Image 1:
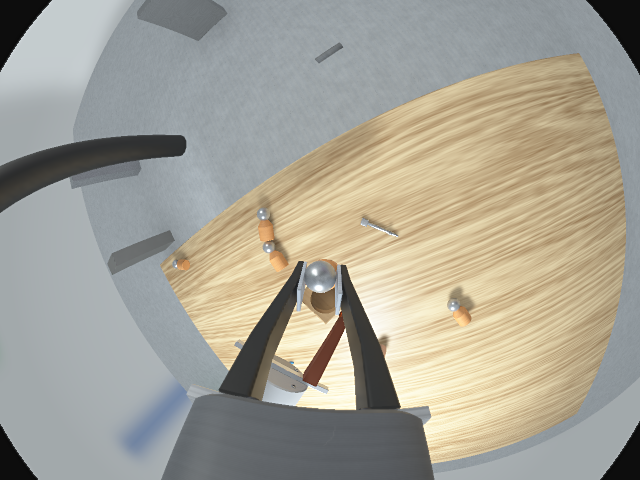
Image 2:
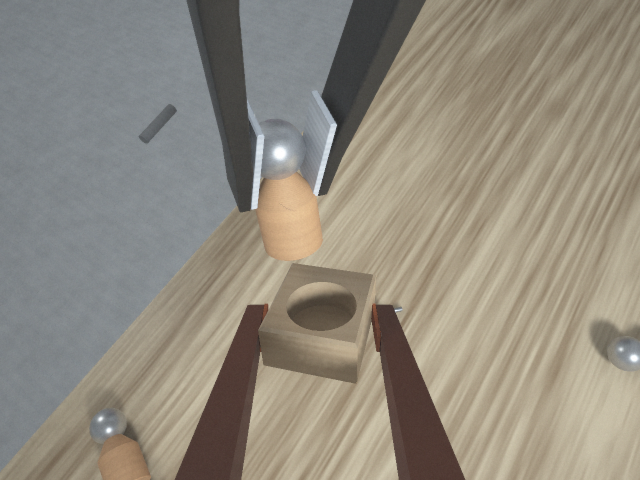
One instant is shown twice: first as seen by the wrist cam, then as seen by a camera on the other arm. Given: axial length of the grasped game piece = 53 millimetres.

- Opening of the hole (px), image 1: x=325, y=299
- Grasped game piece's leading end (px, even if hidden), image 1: x=327, y=273
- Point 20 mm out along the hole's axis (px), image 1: x=324, y=304
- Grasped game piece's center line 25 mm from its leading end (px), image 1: x=323, y=275
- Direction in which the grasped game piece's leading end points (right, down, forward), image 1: [0.14, 0.06, 0.99]
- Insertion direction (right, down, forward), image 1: [0.06, 0.01, 1.00]
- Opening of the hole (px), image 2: x=321, y=304
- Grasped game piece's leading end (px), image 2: x=293, y=243
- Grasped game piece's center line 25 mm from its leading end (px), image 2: x=283, y=190
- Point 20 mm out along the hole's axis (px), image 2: x=319, y=264
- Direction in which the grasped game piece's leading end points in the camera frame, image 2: [0.13, 0.81, 0.57]
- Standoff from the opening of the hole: 13.1 mm
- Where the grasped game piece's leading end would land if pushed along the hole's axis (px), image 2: x=295, y=268
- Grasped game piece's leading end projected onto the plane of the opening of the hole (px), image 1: x=327, y=272
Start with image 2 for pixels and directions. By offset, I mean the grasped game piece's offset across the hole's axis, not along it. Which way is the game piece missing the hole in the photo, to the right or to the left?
It's missing it to the left.
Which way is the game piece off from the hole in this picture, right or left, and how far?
Left, 9.6 mm
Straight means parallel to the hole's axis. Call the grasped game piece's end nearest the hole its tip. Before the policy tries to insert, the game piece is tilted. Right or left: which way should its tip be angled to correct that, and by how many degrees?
Left, 6 degrees
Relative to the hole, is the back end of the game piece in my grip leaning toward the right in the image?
No
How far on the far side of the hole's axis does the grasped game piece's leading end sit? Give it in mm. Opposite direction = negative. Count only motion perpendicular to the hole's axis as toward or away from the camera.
23.9
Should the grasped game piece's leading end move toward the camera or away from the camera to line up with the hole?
Toward
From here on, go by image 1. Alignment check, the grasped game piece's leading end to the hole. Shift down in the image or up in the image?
Down
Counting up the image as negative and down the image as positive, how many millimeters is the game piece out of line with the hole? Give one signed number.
-25.7 mm
